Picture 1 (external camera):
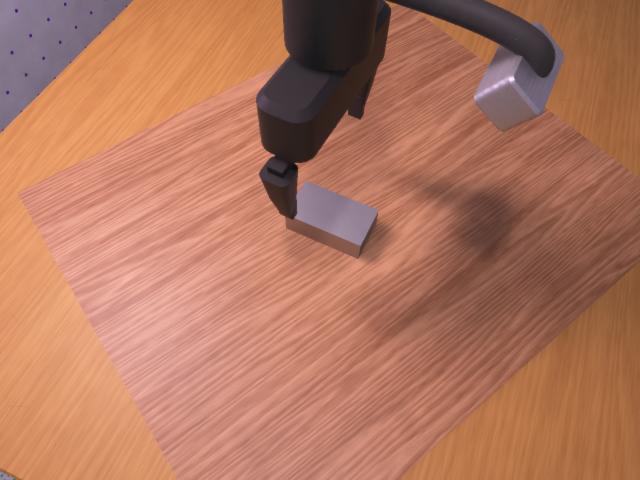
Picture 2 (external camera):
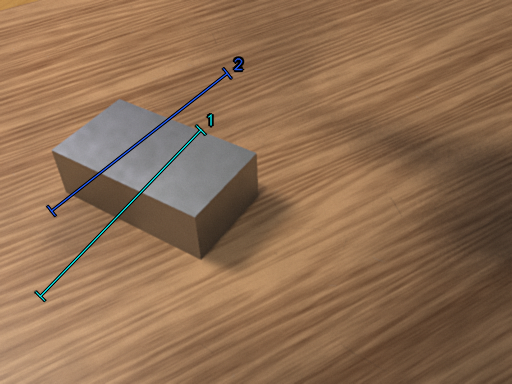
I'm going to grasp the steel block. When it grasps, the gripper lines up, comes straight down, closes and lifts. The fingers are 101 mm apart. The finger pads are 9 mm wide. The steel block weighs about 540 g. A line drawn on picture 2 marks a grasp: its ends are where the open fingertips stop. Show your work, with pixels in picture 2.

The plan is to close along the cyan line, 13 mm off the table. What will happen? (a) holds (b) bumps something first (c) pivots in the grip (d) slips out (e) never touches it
Open fingertips: [40, 296] and [200, 130]
Way in: clear.
The fingers overlap it by 11 mm from their tips.
Width at the pads: 39 mm
Once gripped, the pads press on it head-on.
Weight: about 540 g
Center of mass: [157, 173], 2 mm horizontally from the middle of where it's gripped
The pads can hold that.
Answer: a
